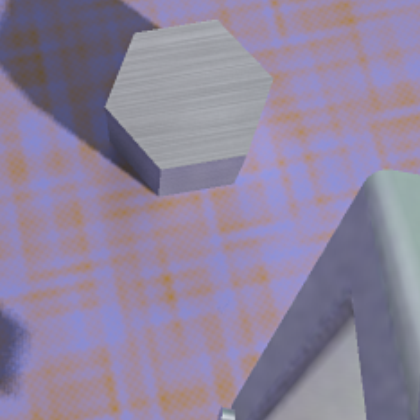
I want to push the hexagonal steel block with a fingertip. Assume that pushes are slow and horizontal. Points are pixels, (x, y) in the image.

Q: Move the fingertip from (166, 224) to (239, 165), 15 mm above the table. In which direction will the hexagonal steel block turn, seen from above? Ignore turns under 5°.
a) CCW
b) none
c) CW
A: a
